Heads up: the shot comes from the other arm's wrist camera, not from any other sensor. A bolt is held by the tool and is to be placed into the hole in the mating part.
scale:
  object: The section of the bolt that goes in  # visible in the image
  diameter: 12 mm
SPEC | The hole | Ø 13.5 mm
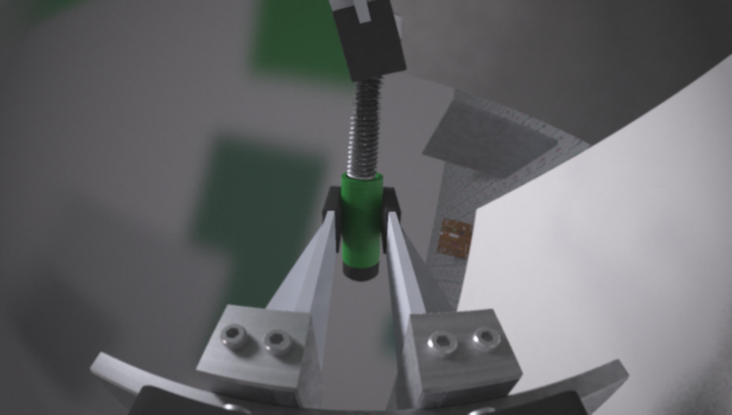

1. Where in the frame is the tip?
(361, 175)

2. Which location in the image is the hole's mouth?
(362, 175)

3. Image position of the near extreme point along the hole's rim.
(362, 180)

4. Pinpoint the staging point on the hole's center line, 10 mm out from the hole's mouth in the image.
(362, 151)

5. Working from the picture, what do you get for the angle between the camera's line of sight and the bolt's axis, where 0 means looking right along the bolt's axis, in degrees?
74.2°

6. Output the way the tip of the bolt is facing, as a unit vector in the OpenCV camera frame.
[-0.07, 0.92, 0.38]

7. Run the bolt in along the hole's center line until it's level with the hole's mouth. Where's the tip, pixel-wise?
(361, 176)

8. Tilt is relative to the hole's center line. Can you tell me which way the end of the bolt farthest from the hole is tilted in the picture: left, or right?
Right

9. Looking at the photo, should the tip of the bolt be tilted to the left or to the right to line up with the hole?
To the right.

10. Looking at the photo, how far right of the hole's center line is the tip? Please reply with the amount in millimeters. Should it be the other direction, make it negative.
0

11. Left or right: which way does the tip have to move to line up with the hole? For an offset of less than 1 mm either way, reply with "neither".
neither
